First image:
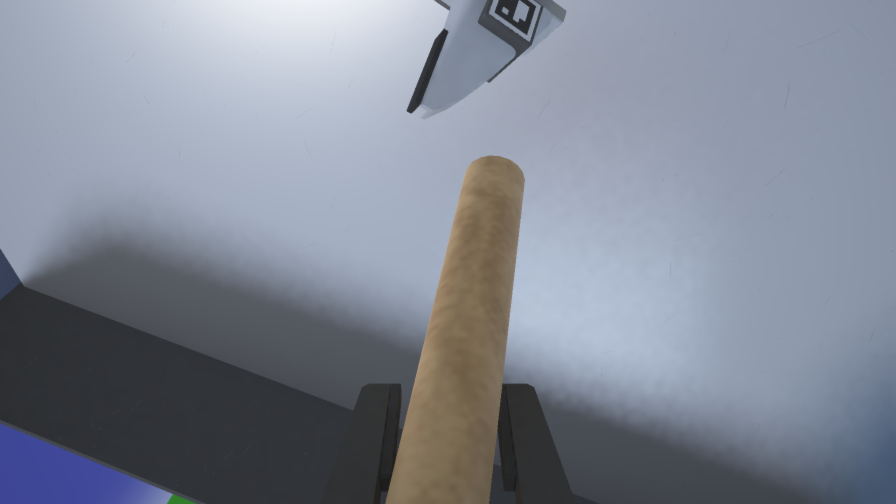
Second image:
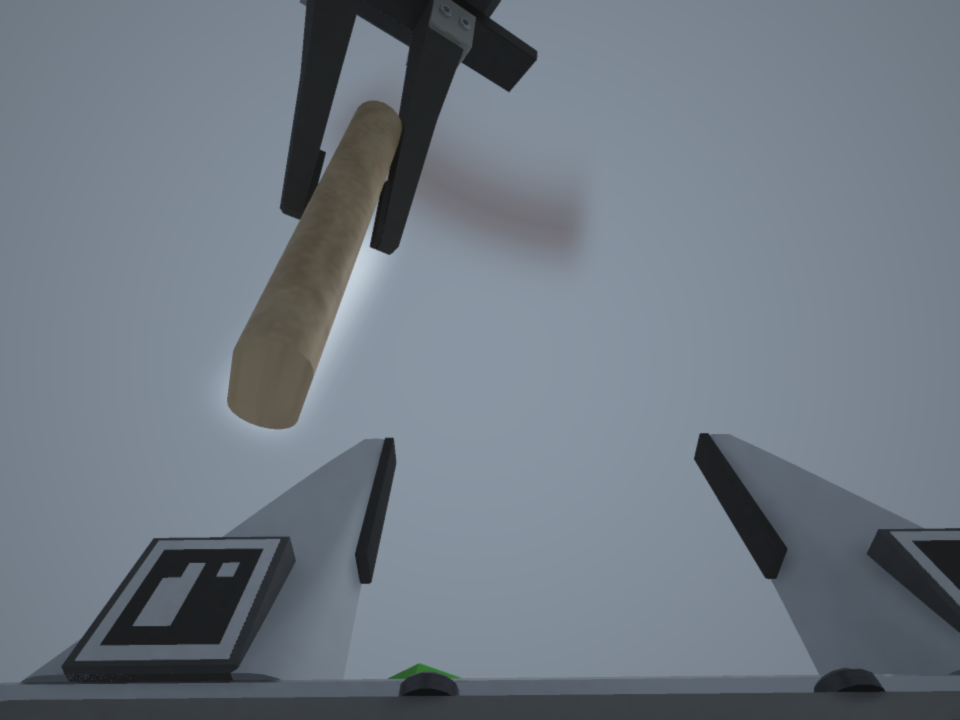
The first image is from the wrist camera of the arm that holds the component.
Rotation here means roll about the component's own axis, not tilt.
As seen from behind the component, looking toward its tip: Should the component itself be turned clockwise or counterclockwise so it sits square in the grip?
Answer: Counterclockwise
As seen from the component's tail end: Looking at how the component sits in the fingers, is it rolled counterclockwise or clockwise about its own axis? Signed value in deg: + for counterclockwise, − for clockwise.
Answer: -8
